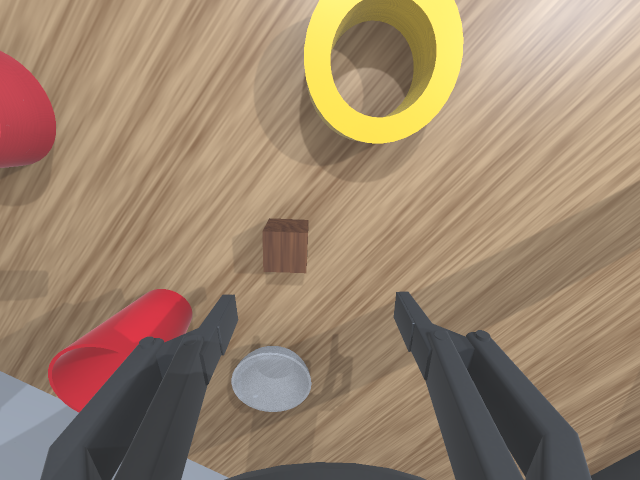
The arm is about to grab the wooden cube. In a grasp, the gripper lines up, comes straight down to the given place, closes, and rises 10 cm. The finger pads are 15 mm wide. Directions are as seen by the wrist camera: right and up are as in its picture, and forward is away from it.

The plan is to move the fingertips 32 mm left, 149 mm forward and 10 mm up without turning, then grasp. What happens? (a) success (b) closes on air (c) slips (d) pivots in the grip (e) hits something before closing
a
